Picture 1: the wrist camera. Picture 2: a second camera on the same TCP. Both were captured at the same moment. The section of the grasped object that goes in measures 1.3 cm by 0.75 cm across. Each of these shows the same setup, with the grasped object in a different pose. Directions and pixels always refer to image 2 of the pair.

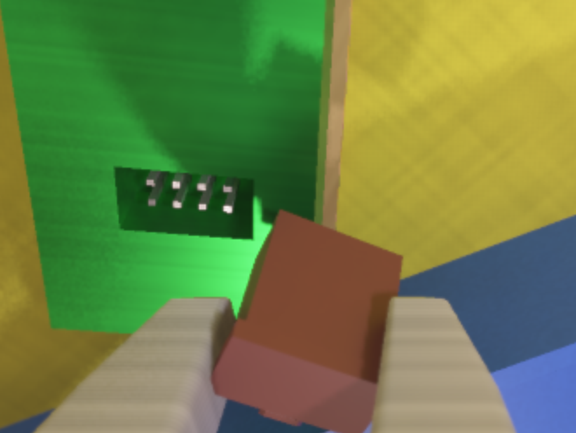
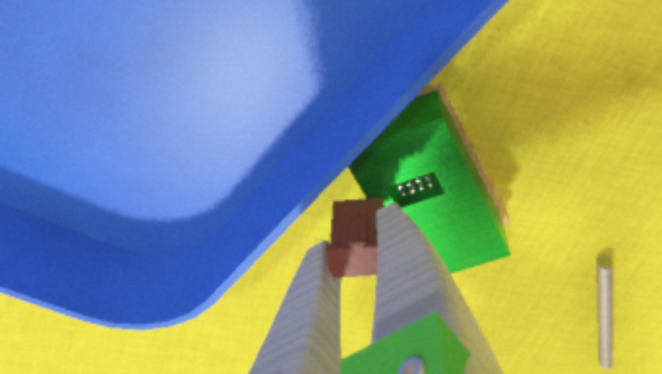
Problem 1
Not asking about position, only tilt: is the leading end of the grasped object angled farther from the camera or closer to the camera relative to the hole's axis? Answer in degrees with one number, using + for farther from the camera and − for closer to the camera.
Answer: 5.3
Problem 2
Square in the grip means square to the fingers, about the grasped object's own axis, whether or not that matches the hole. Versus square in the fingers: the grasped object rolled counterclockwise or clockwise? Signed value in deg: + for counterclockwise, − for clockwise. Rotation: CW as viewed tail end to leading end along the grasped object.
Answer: -28.5
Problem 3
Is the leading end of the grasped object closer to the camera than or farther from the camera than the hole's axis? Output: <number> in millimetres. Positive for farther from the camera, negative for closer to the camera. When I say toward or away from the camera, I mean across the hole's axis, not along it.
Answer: 3
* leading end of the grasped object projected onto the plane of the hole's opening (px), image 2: [359, 201]

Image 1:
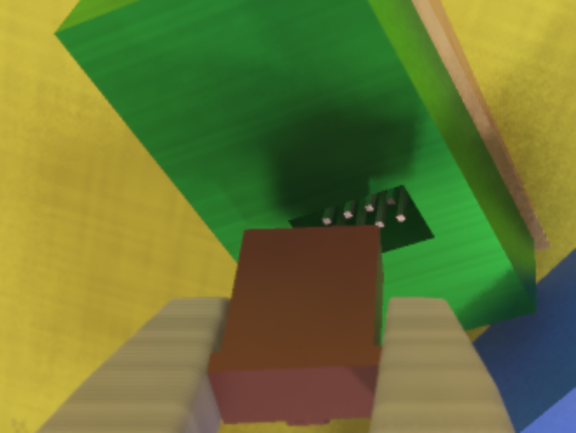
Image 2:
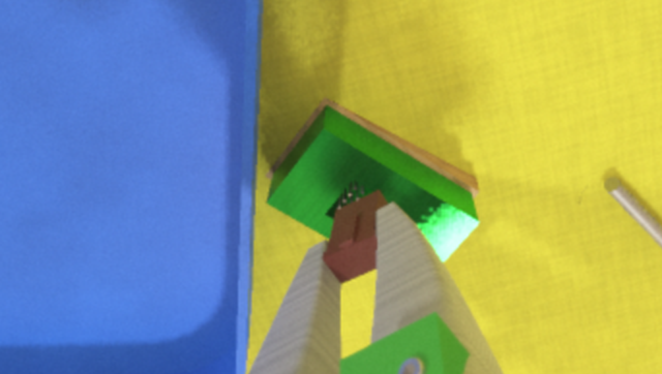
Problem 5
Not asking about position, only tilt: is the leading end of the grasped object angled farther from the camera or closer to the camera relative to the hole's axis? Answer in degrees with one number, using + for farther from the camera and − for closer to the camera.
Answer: 1.4
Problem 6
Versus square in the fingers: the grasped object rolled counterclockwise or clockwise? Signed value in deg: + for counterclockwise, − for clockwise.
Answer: -1.8
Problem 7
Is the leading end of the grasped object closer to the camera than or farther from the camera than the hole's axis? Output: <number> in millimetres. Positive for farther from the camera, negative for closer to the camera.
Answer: -2
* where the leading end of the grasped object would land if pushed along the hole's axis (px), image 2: [365, 199]

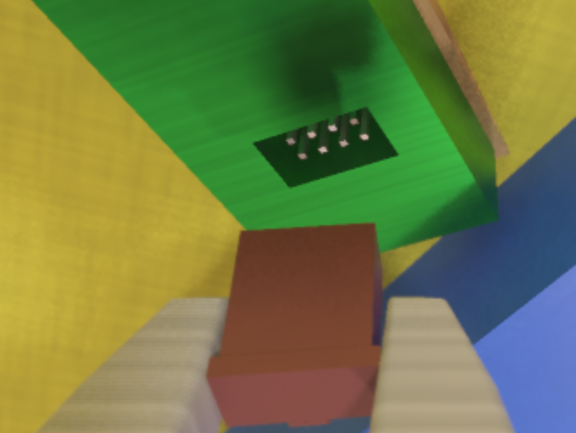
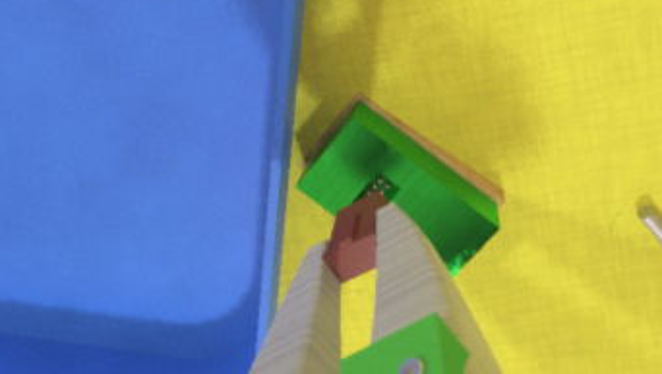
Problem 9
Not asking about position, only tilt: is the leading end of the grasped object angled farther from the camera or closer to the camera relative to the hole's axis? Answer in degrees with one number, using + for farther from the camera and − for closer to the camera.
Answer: -2.9
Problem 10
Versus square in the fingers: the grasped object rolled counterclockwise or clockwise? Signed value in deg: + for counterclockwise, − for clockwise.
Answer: -0.1
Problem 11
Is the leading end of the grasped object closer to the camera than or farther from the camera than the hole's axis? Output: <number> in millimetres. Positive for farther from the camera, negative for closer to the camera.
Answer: -3
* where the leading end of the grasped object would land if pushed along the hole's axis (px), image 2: [371, 186]

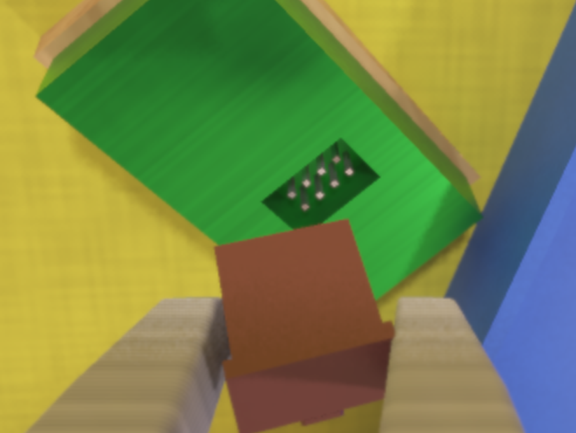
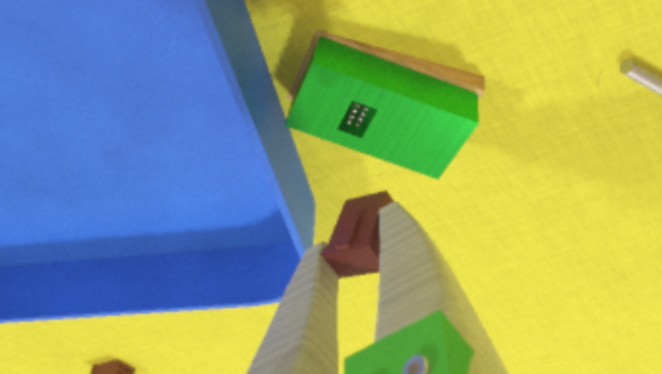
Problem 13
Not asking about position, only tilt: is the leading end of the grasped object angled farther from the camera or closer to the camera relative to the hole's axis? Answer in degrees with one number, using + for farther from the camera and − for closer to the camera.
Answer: 3.7
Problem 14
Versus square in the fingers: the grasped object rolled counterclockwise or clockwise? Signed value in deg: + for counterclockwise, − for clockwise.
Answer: -1.9
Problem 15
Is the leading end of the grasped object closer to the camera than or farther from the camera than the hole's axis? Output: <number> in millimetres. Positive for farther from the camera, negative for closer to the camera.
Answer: 2
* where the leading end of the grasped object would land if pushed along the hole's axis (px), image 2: [382, 129]

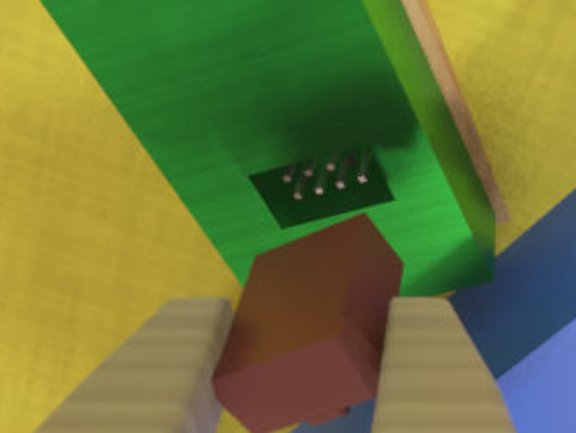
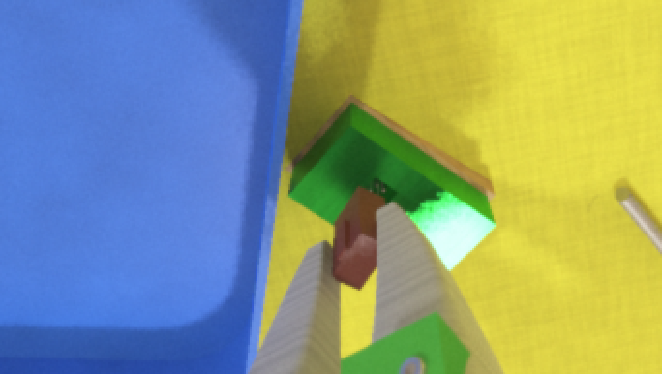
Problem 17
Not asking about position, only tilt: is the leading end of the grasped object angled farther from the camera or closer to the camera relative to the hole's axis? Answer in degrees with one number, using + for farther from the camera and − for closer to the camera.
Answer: -1.2
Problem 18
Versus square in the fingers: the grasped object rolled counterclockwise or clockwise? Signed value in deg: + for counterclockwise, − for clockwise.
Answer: 26.5
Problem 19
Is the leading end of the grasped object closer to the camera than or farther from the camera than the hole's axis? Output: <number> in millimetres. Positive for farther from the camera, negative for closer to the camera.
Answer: -3
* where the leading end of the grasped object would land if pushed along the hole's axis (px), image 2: [359, 193]

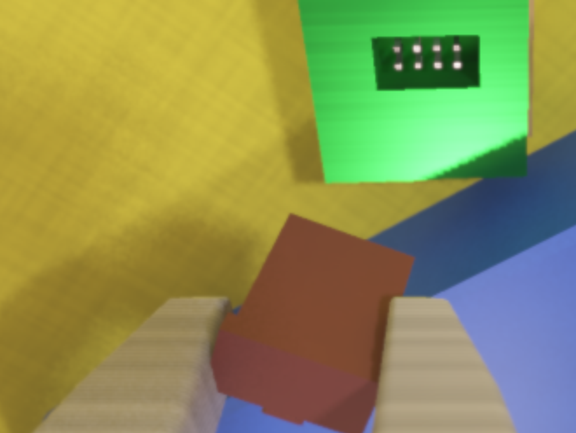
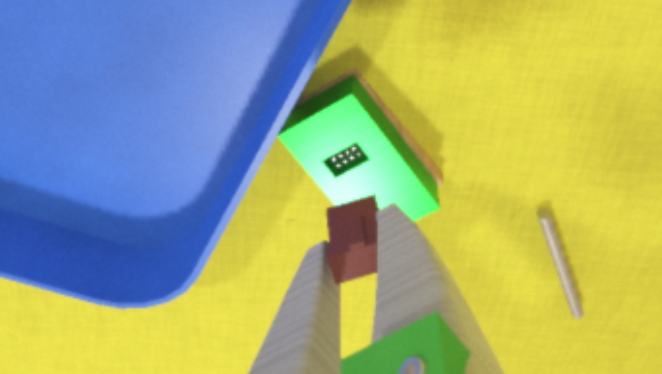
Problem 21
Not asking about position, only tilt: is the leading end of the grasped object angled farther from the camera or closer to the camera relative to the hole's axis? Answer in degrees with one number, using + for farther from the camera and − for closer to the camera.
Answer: 4.2
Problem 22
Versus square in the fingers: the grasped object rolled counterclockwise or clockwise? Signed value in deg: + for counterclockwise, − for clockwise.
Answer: -20.3
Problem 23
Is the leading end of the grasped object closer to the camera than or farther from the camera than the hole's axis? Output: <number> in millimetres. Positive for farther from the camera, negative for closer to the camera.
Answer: -9
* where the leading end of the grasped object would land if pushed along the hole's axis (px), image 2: [358, 138]
